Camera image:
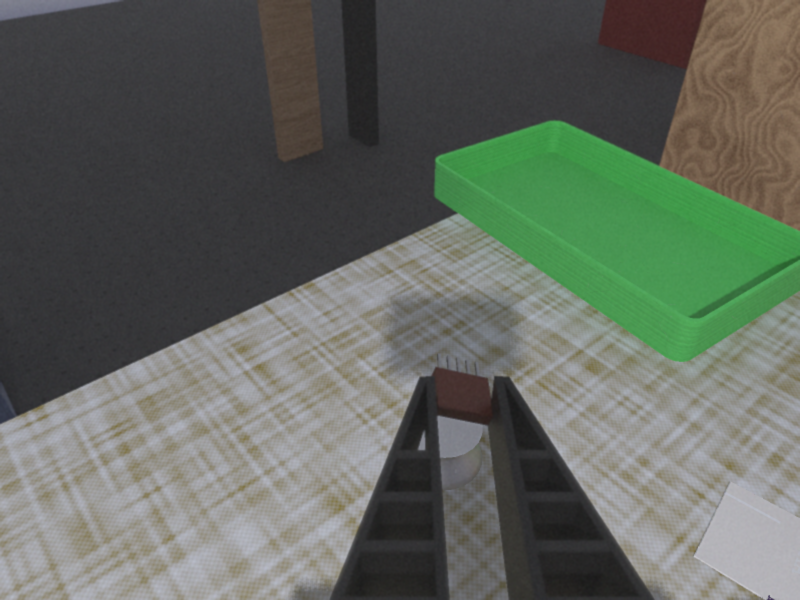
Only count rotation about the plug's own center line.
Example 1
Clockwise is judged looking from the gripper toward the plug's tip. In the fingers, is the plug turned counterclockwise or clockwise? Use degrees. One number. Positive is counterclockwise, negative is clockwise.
-18
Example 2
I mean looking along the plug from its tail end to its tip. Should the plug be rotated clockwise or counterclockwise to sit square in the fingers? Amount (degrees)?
18 degrees counterclockwise
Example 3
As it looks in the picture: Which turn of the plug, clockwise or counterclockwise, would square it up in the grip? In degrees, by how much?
18 degrees counterclockwise
